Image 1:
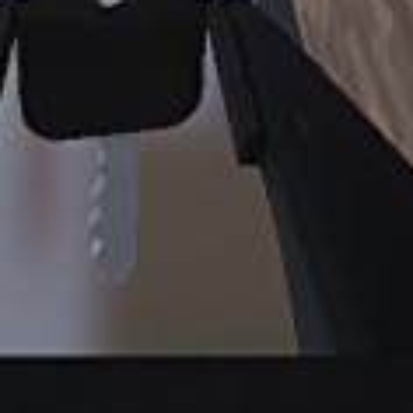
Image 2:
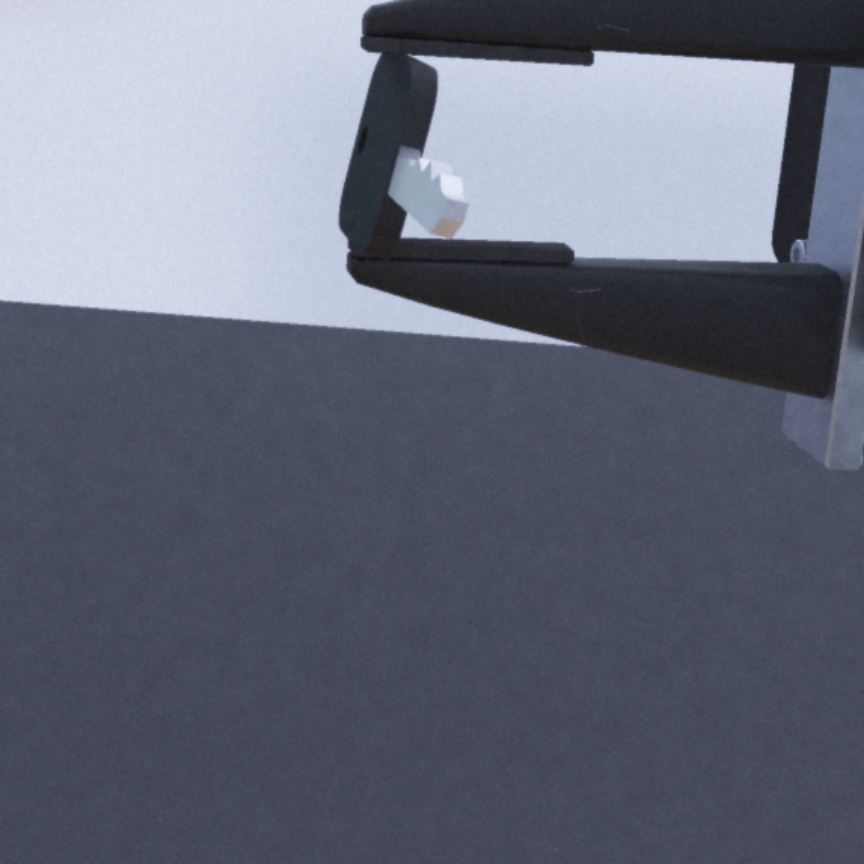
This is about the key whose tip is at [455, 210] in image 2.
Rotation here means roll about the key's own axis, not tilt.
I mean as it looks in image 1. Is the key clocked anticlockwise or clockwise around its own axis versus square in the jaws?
anticlockwise

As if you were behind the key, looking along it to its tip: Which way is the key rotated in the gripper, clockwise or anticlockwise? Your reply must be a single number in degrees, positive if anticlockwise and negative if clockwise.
10.8

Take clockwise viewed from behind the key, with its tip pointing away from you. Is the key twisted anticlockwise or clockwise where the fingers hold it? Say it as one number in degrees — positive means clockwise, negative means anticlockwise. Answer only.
-10.8
